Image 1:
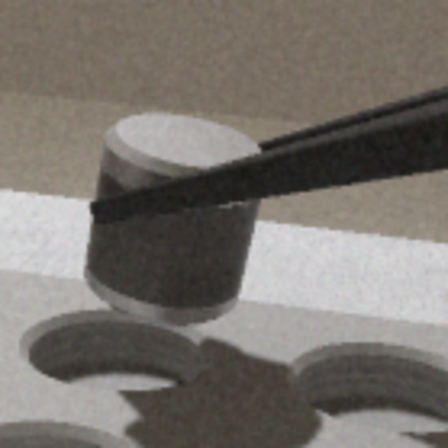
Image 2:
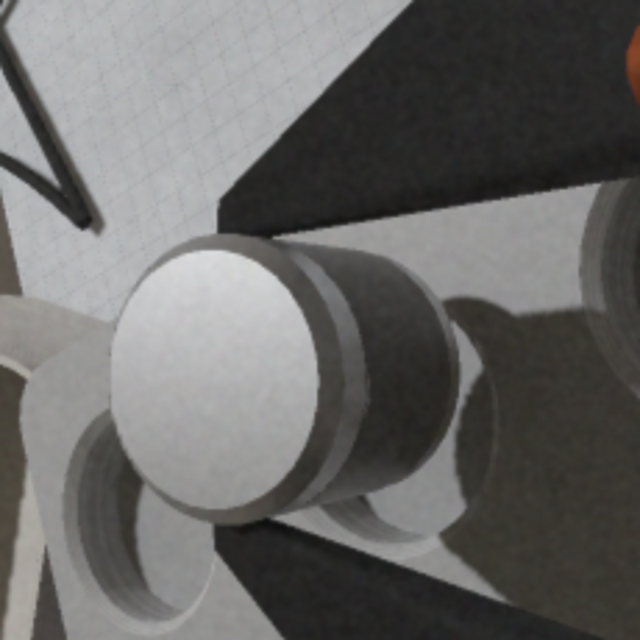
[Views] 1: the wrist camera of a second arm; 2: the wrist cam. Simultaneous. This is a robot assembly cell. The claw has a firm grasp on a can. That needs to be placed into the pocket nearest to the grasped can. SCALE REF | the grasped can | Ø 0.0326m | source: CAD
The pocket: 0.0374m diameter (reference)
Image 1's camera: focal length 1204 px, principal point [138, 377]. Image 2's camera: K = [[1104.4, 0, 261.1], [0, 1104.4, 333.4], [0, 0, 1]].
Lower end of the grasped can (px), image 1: [159, 292]
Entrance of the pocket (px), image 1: [117, 347]
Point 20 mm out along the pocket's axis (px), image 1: [121, 258]
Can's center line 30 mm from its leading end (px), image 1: [185, 157]
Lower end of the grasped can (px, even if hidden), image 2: [354, 371]
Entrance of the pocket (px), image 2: [374, 418]
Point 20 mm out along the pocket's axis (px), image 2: [286, 425]
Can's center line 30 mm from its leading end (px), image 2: [226, 378]
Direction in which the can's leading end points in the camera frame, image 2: [0.55, 0.00, 0.83]
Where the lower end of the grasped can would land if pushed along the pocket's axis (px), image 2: [404, 369]
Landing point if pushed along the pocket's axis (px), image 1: [156, 342]
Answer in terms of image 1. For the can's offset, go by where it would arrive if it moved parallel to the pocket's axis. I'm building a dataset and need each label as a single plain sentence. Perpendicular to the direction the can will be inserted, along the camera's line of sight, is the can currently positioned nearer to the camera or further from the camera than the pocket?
It is positioned further from the camera.
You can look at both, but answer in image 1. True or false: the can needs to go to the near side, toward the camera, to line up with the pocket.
True
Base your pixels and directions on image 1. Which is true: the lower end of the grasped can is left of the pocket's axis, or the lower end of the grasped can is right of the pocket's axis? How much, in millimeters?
Right, 8.2 mm
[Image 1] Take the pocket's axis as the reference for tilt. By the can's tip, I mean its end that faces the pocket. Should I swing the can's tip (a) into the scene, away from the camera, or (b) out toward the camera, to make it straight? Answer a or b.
b
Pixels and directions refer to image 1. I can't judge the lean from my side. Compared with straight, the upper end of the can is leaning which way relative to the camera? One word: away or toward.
toward
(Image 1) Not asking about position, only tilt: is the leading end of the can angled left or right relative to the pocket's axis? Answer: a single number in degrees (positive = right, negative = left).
-7
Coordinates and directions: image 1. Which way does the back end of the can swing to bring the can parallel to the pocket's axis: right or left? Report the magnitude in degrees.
Left, 7°
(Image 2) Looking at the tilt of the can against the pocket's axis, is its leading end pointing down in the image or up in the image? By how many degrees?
Up, 1°
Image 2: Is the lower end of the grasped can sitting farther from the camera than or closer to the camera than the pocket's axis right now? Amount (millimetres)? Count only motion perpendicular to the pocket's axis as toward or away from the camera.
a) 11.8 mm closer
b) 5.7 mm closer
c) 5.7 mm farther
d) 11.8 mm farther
b
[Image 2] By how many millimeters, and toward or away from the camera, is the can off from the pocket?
5.7 mm toward the camera.
